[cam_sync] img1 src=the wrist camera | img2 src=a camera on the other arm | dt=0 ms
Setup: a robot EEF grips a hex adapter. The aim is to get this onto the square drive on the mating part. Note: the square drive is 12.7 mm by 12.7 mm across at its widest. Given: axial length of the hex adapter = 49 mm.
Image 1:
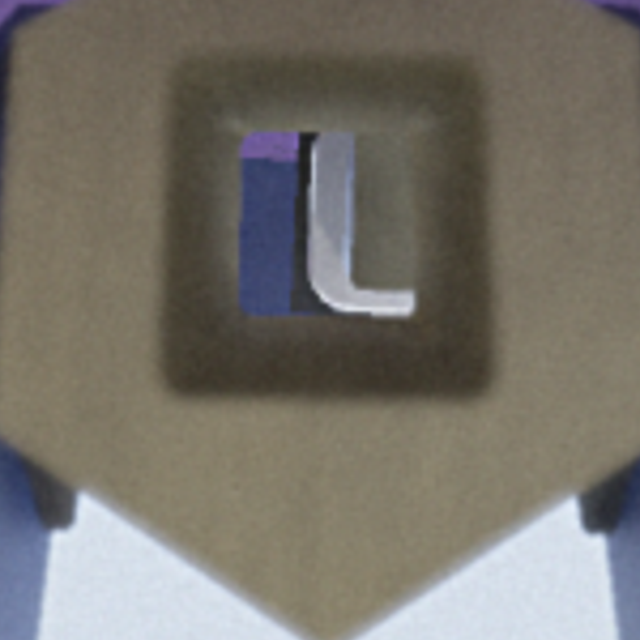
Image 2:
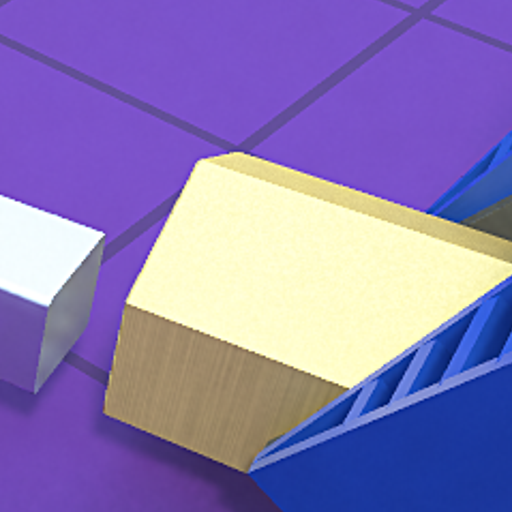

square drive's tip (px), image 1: (430, 209)
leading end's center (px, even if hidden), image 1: (326, 222)
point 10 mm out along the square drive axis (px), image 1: (441, 208)
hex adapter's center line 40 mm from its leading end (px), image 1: (326, 221)
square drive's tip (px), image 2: (69, 314)
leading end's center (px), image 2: (168, 281)
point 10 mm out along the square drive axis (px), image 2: (162, 351)
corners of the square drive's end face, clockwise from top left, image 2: (107, 230), (87, 326), (32, 397), (49, 301)
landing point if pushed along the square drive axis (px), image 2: (107, 258)
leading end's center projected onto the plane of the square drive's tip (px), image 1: (326, 222)
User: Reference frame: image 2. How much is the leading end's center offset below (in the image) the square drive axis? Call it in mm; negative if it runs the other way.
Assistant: -6.5
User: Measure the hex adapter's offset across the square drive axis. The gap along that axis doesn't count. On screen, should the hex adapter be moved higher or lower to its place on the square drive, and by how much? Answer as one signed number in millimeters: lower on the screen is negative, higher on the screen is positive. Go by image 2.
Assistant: -6.5 mm
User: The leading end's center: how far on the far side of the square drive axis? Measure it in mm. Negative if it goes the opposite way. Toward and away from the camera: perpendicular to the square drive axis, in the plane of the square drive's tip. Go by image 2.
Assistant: 5.5
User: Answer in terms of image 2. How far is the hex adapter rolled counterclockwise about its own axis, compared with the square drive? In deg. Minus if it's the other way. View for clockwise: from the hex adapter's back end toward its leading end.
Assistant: 2
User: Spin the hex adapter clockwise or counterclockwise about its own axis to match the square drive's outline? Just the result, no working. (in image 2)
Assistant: clockwise
